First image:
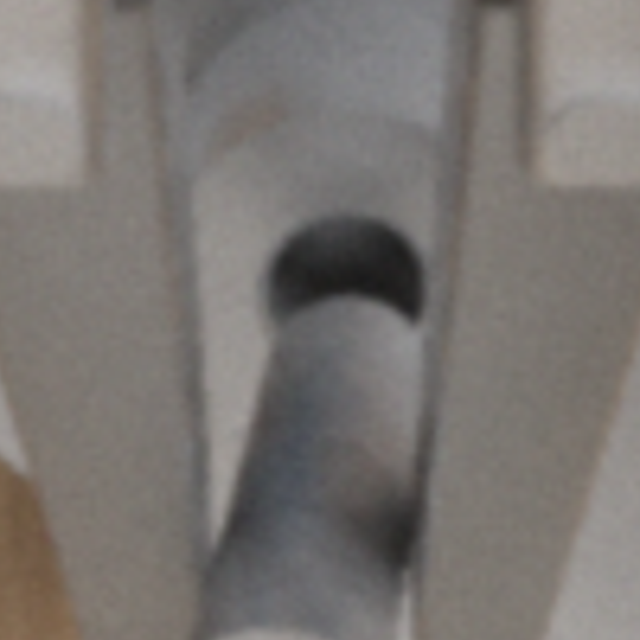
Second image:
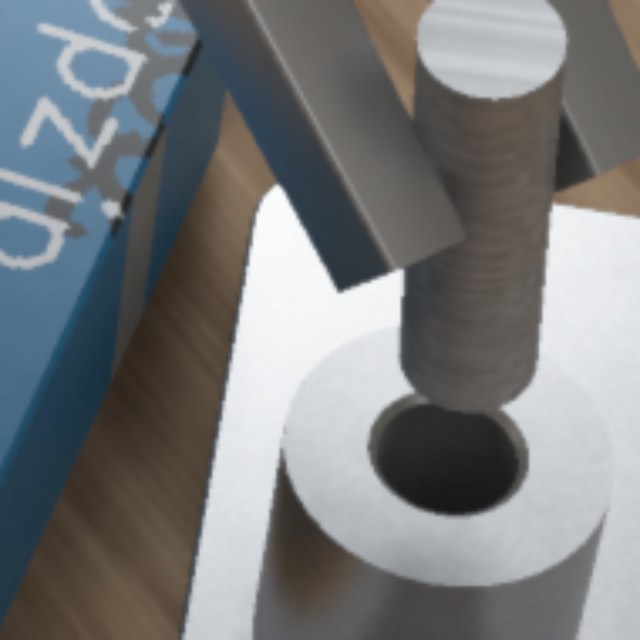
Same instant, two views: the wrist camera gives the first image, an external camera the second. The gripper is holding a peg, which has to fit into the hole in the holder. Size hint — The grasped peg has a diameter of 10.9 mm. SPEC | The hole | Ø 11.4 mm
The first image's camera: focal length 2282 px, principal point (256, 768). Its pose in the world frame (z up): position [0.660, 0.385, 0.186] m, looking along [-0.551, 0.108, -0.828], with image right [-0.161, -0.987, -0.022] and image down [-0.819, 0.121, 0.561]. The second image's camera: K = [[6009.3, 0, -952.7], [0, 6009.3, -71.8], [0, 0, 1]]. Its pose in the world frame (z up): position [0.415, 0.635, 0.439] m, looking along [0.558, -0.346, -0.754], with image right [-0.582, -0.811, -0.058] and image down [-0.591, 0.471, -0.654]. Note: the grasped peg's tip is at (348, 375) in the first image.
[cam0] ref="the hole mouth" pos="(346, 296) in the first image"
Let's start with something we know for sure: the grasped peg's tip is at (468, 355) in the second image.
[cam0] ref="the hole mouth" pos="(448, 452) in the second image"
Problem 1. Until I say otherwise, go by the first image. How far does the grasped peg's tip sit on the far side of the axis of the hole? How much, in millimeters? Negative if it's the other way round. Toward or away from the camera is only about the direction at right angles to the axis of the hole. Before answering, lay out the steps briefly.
The first image: leading end at (348, 375), hole at (346, 296)
The second image: leading end at (468, 355), hole at (448, 452)
Let g be the gap along the axis, d the offset away from the first image's camera, and s the offset to the right in the first image
s ≈ 0.0 mm
In the first image it looks 5.1 mm out along the axis: 0.38 g + 0.92 d = 5.1
In the second image it looks 7.9 mm out along the axis: 0.6 g - 0.55 d + 0.58 s = 7.9
Solving: g = 13.2 mm, d = 0.1 mm
Final answer: 0.1
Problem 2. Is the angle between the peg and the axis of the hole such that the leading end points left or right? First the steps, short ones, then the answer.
Leading end at (348, 375)
30 mm back along its center line: (303, 602)
If it were straight, that would be at (354, 603)
The difference has a component of 51.2 px left
At about 18.16 px/mm, that's 51.2 / 18.16 = 2.8 mm
Its rear end leans asin(2.8 / 30) = 5° that way, so its leading end points right
Final answer: right
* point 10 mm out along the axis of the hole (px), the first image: (348, 354)
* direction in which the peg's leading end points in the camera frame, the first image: [0.12, -0.56, 0.82]
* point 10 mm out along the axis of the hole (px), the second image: (463, 379)
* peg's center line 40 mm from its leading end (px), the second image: (490, 56)
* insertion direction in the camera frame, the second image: [0.06, 0.65, 0.75]
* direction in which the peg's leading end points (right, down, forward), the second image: [0.14, 0.62, 0.78]
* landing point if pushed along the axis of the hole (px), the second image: (448, 452)
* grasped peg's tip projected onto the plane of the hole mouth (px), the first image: (346, 297)
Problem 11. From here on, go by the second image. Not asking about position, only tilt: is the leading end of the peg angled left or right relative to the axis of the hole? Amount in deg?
right, 4°
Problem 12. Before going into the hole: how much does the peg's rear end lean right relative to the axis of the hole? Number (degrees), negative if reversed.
-4
